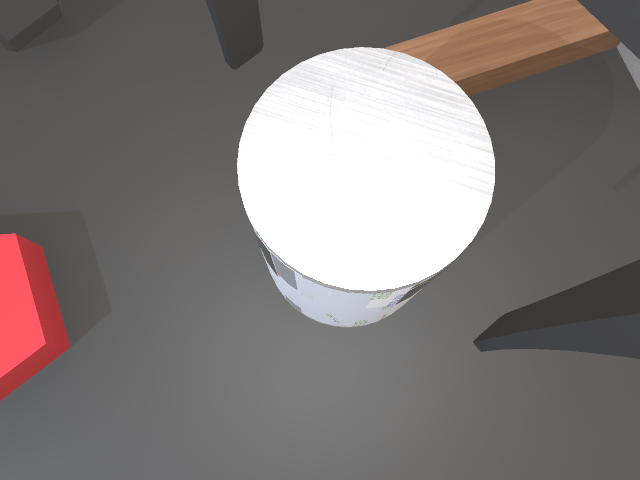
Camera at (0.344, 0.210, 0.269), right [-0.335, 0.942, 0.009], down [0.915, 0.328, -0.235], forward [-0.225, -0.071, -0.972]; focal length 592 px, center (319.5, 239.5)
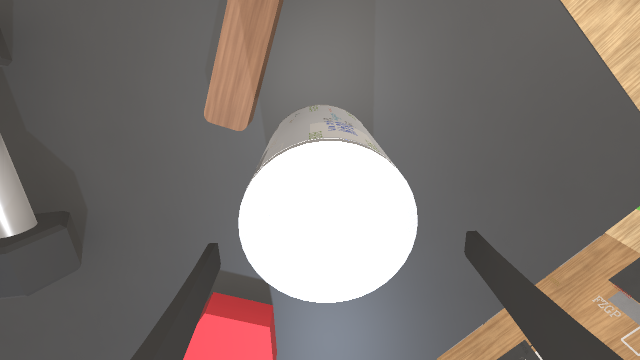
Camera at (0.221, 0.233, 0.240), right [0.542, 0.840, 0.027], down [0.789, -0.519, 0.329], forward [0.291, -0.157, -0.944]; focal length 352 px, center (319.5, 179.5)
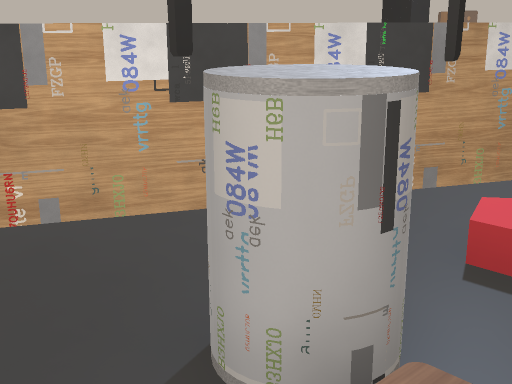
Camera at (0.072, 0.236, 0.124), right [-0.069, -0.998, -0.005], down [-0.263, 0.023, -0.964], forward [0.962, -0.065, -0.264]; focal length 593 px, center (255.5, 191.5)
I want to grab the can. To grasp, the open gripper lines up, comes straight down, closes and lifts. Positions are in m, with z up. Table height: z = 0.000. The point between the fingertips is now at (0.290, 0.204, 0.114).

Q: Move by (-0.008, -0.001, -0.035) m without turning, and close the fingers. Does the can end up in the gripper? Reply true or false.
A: true
